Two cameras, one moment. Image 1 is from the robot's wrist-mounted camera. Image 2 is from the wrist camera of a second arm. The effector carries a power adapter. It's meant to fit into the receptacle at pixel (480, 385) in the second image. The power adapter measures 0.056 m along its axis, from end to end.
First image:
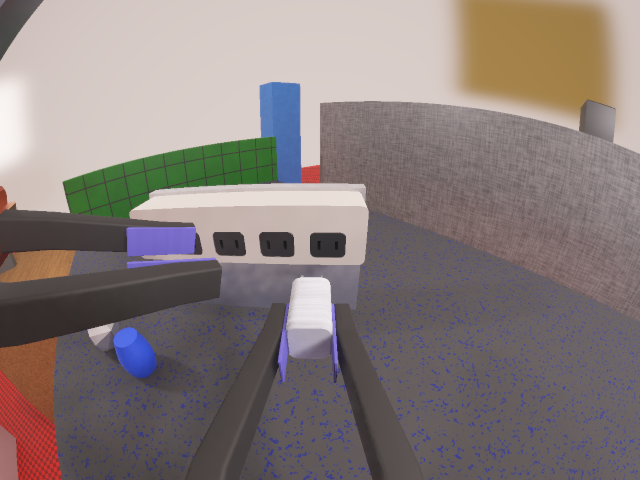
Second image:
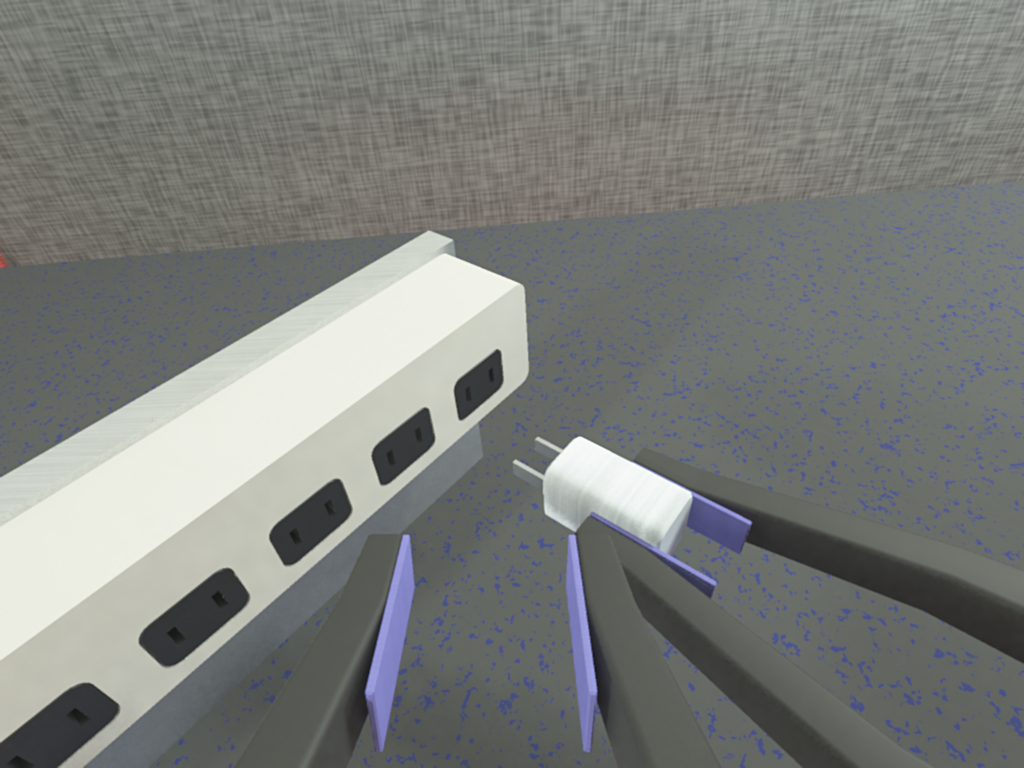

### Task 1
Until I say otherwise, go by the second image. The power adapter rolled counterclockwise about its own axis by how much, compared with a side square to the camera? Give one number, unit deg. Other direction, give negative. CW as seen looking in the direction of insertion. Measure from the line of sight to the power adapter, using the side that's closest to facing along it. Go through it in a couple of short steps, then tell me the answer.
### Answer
Across its tip, its midline runs from [512, 467] to [537, 442]
Square to the camera, that would run from [515, 473] to [534, 436]
So it's rolled about 34° clockwise
=> -34
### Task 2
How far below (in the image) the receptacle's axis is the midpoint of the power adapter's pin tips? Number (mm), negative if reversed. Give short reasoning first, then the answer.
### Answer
Tip at [525, 454], receptacle at [480, 385]
Gap along the axis ≈ 28.8 mm
Pushed straight in, it lands at [464, 419]
Its miss has a component of 37.7 px toward the bottom of the picture
Scale that way ≈ 2.72 px/mm
Offset = 37.7 / 2.72 = 13.9 mm
=> +13.9
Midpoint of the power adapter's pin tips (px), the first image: [312, 279]
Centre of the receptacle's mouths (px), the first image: [327, 245]
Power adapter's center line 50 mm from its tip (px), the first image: [309, 335]
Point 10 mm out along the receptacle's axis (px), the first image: [327, 252]
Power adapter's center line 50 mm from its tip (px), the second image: [655, 526]
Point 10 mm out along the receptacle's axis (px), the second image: [500, 396]
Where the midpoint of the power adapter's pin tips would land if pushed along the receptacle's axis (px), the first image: [314, 256]
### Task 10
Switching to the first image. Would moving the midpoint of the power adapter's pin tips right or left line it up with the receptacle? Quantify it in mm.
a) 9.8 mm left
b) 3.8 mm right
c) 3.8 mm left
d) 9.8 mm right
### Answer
d
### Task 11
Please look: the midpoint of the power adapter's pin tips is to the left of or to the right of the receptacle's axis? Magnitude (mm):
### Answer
Left, 9.8 mm
